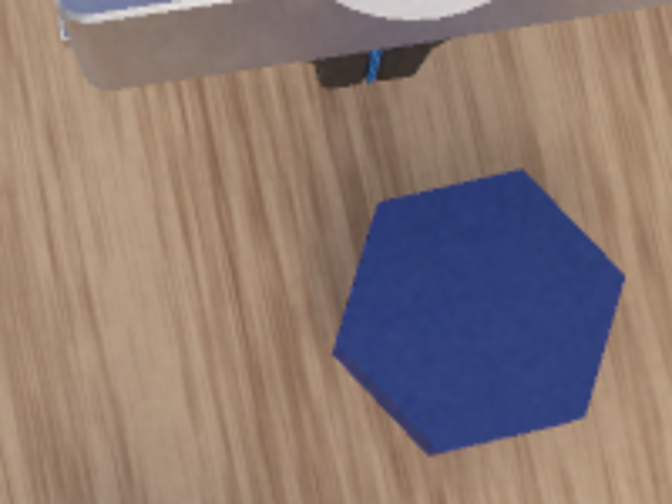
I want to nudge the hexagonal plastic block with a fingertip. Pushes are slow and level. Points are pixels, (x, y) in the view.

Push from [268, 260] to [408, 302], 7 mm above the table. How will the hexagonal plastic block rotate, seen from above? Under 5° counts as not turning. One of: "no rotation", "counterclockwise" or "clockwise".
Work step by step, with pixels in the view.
In the view, it goes mostly right.
The center of mass is at [474, 315]. Projected to the push's height, it's at [471, 318].
The push's line passes through the center of mass.
Pushing right, through the center of mass, slides it with almost no turn.
Answer: no rotation
